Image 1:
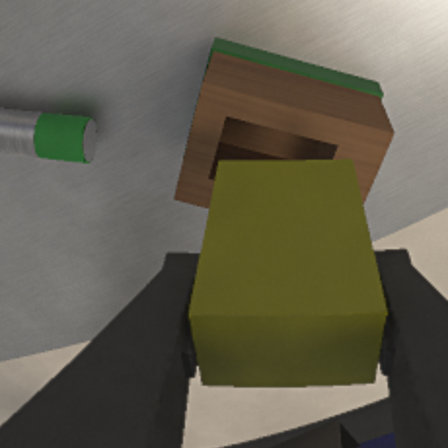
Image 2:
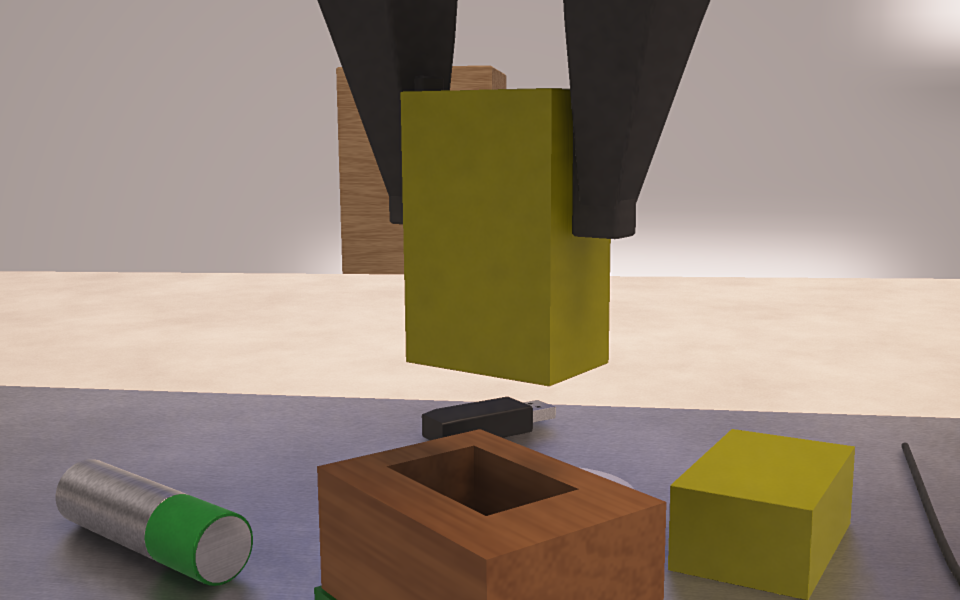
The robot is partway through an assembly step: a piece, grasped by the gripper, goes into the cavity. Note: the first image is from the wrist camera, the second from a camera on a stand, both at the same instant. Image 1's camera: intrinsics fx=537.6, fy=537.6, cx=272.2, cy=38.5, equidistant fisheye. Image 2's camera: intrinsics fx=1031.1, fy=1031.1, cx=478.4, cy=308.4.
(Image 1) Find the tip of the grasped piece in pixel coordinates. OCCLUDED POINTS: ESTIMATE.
(286, 196)
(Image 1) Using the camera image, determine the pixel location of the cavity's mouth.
(272, 163)
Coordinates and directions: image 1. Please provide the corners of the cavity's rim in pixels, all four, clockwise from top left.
(225, 116), (338, 145), (314, 205), (208, 178)
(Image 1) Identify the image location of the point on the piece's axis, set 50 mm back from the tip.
(288, 337)
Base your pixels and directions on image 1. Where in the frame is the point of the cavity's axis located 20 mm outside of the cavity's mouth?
(271, 199)
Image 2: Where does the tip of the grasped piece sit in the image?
(506, 362)
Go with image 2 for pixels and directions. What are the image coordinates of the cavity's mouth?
(479, 477)
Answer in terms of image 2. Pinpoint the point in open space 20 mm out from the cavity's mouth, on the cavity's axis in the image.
(478, 384)
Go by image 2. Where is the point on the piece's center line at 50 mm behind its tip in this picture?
(506, 114)
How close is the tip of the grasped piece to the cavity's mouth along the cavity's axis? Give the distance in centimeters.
2.43 cm
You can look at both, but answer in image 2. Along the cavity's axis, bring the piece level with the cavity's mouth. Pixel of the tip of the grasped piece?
(506, 476)
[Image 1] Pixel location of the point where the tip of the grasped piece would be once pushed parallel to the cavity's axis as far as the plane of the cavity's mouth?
(285, 151)
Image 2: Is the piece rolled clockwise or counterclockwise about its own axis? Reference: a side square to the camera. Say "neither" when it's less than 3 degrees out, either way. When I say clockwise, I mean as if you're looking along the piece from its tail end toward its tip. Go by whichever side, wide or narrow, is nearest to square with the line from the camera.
Clockwise
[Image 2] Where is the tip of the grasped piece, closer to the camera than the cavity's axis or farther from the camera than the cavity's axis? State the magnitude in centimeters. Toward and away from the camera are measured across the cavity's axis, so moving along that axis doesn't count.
Farther, 0.08 cm
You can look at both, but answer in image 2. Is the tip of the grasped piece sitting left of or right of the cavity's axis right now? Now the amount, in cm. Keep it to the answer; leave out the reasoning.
Right, 0.57 cm
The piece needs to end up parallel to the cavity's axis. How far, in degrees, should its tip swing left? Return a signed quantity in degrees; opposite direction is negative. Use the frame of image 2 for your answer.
0.0
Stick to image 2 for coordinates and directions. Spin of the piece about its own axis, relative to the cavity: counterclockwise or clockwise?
Counterclockwise
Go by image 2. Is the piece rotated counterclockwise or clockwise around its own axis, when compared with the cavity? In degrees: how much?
Counterclockwise, 17.4 degrees
